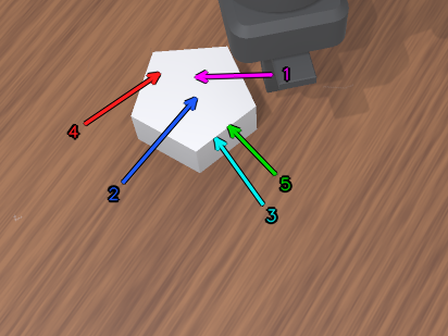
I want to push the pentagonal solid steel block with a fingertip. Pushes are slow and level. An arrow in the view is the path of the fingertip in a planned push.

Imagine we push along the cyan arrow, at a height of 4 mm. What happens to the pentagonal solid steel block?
It slides along with almost no turn.
